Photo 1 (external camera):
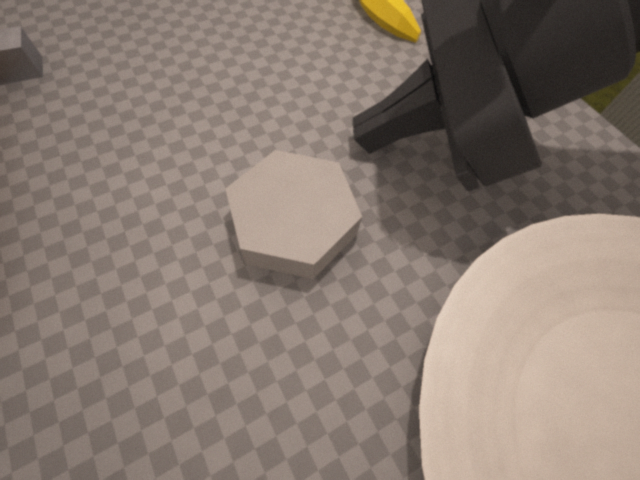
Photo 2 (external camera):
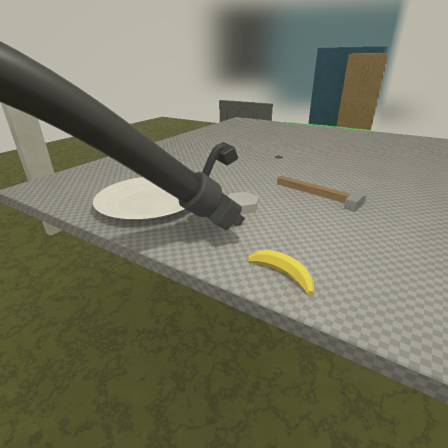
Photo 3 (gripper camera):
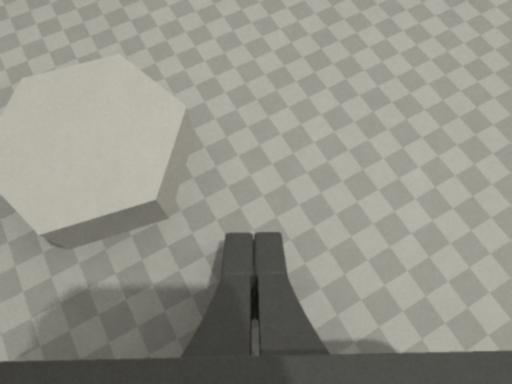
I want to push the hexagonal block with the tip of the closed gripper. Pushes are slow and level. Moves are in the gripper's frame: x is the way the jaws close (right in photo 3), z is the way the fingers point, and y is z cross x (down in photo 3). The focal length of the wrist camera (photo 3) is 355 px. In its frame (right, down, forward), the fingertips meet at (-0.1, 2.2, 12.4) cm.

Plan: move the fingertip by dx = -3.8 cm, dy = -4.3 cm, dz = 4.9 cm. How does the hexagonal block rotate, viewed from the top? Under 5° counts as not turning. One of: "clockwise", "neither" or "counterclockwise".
counterclockwise
